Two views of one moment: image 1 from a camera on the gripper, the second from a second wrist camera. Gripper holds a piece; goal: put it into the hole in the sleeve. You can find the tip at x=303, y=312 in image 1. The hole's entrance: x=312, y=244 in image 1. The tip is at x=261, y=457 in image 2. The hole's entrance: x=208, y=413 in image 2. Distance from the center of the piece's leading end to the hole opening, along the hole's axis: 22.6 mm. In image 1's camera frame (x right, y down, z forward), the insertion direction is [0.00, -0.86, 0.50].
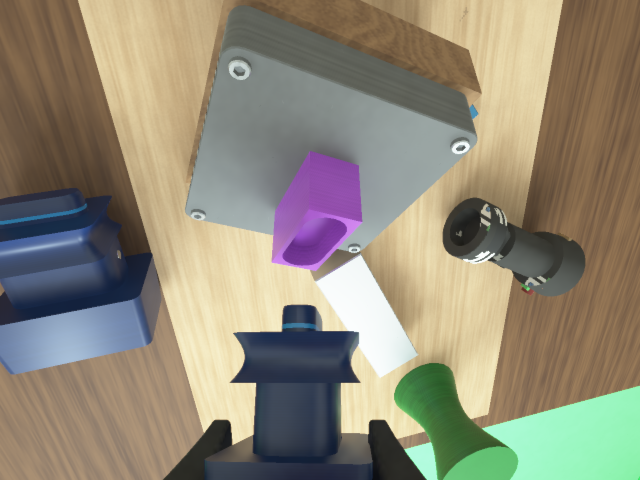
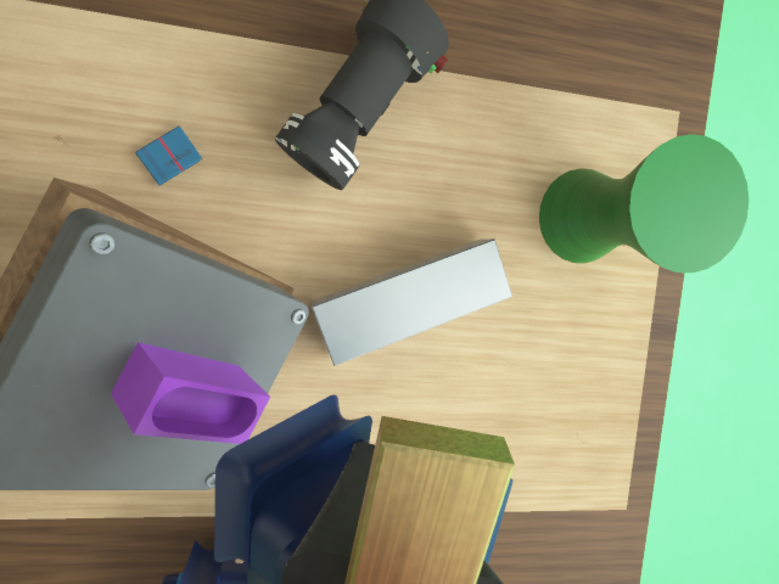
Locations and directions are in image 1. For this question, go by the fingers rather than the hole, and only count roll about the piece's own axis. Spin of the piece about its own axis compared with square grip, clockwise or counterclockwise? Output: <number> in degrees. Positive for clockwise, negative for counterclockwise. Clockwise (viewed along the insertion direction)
-5.3

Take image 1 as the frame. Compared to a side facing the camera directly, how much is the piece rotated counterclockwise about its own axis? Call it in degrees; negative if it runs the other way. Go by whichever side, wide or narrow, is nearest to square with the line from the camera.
+7.7

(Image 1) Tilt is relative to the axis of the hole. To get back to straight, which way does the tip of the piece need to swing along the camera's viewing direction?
Away from the camera

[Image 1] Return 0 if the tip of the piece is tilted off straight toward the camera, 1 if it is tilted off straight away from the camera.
0

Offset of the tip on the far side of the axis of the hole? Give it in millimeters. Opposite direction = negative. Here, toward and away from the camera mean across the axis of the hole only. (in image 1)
+6.3

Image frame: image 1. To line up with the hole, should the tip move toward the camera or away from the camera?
toward

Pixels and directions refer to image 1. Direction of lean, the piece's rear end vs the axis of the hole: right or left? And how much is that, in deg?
right, 0.3°

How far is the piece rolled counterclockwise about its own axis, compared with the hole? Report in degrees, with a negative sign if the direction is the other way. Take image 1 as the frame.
+28.4

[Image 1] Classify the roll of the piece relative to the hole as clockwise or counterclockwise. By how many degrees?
counterclockwise, 28.4°
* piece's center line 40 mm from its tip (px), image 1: x=301, y=446
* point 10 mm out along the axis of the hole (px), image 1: x=312, y=270
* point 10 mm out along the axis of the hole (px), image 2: x=222, y=431
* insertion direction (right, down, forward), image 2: [-0.66, -0.34, 0.66]
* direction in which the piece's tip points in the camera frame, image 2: [-0.78, -0.33, 0.53]
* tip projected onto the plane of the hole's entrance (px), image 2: x=227, y=416
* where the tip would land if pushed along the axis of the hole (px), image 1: x=305, y=252

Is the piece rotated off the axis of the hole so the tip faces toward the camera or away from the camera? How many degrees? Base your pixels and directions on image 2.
toward, 6.0°

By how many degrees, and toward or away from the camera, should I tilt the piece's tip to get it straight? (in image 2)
6.0 degrees, away from the camera.
